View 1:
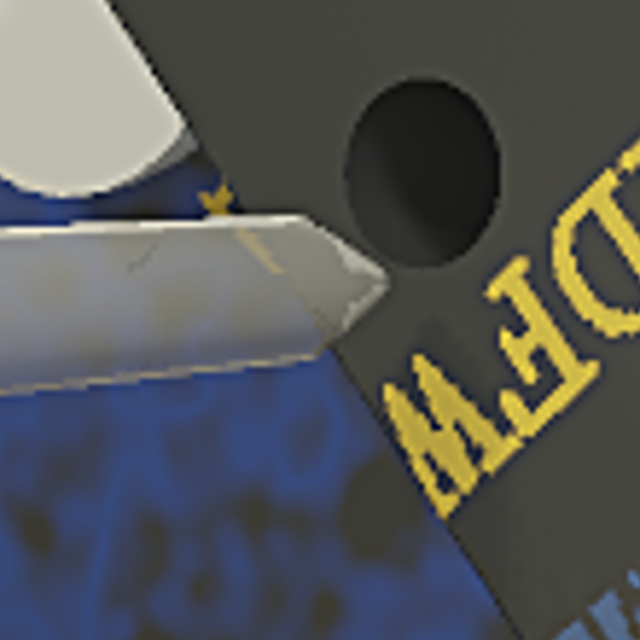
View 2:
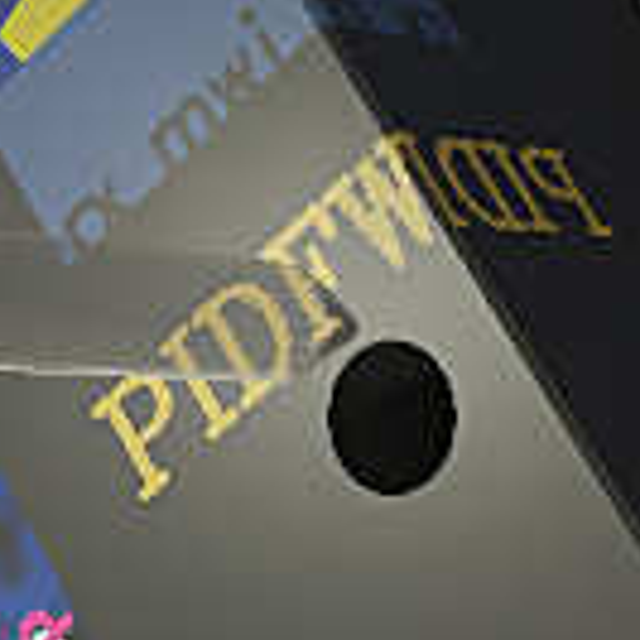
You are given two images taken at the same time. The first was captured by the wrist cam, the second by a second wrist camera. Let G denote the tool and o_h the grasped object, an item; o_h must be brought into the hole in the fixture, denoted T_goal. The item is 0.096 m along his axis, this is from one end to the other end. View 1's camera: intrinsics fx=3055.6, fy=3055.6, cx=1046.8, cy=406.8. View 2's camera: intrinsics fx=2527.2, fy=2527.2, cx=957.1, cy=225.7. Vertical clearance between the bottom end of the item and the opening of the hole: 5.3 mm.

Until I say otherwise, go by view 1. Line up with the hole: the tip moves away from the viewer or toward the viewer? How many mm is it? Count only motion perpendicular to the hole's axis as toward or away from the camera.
1 mm away
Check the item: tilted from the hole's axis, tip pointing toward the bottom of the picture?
No
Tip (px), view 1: (372, 282)
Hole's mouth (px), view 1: (421, 173)
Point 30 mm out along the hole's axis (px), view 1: (71, 153)
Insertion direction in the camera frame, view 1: [0.42, -0.04, 0.91]
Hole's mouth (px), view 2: (391, 417)
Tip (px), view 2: (346, 328)
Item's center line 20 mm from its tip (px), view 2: (156, 313)
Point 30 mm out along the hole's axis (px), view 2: (101, 433)
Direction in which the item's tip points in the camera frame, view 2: [0.39, 0.09, 0.92]
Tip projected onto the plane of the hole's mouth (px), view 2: (390, 327)
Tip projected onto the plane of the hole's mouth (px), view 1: (427, 282)
